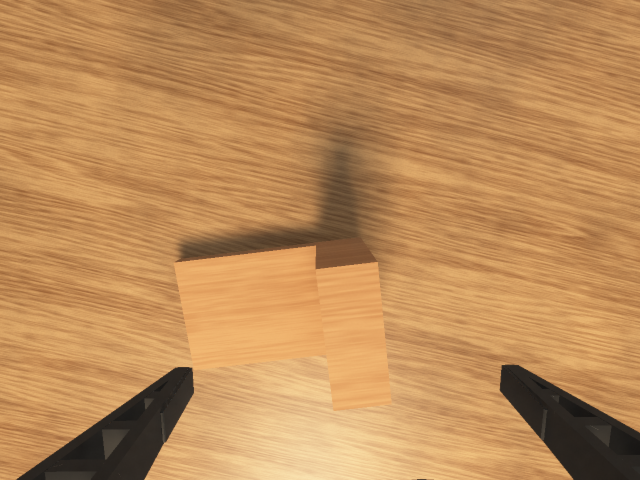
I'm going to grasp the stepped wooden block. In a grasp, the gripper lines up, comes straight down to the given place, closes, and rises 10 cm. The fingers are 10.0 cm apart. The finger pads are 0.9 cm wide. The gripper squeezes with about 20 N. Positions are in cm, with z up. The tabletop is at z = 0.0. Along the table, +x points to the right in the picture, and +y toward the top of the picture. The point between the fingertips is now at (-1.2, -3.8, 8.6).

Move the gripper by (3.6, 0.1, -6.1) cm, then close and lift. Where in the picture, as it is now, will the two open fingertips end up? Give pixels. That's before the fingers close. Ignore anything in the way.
(307, 311) and (514, 310)

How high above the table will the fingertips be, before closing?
2.5 cm

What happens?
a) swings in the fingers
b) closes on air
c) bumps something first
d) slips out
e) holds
e

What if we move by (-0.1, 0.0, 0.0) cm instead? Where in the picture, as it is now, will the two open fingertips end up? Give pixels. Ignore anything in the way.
(189, 379) and (495, 377)

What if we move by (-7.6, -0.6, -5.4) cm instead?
(68, 330) and (283, 328)

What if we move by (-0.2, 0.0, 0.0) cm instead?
(186, 379) and (492, 377)

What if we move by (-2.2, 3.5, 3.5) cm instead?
(34, 313) and (487, 311)
